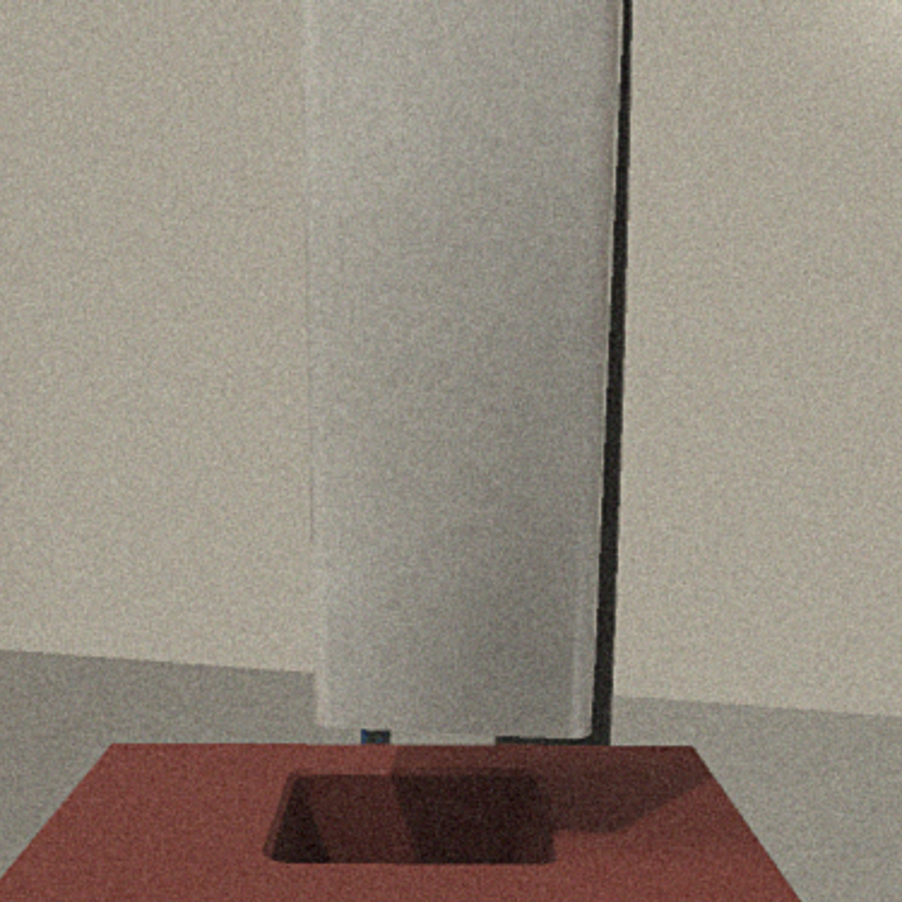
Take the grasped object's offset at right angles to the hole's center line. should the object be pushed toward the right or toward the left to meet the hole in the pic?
toward the left
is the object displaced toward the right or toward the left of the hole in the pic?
toward the right
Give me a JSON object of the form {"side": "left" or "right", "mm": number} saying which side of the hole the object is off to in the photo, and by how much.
{"side": "right", "mm": 4.3}
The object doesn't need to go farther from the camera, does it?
No, it doesn't.
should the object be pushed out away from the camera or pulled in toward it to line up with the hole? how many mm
pulled in toward the camera, 2.1 mm
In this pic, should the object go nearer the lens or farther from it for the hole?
Nearer
